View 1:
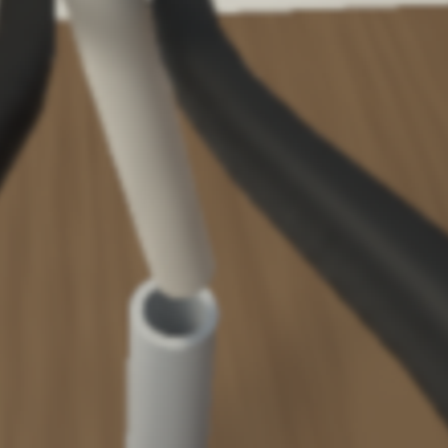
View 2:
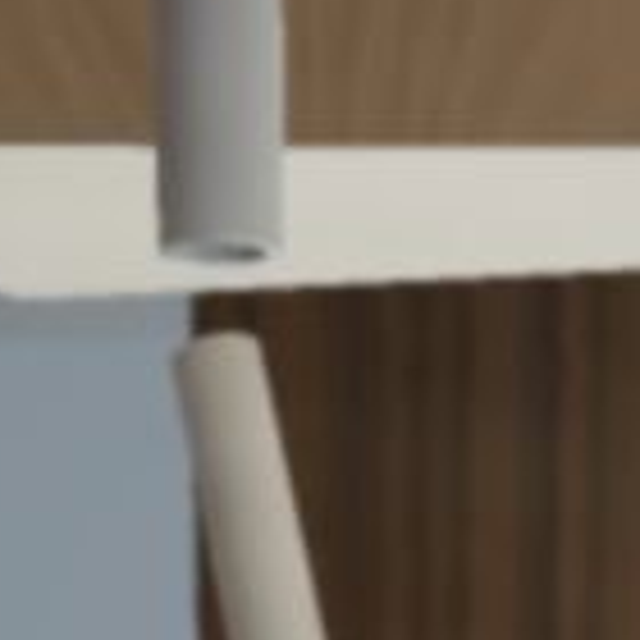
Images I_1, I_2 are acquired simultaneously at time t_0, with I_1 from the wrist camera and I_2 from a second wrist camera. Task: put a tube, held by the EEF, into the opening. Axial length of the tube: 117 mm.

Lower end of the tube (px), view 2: [213, 353]
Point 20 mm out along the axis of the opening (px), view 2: [223, 432]
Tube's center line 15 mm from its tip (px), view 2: [241, 479]
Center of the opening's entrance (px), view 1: [174, 310]
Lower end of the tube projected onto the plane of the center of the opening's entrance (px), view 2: [211, 251]
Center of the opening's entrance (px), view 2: [221, 253]
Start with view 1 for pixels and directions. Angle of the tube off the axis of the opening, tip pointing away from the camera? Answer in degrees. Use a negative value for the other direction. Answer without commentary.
14
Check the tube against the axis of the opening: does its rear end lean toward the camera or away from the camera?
Toward
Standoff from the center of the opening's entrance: 11.2 mm
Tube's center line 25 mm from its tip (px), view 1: [158, 180]
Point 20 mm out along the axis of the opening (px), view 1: [178, 221]
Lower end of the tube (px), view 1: [183, 267]
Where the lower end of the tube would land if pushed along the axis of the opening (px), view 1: [180, 316]
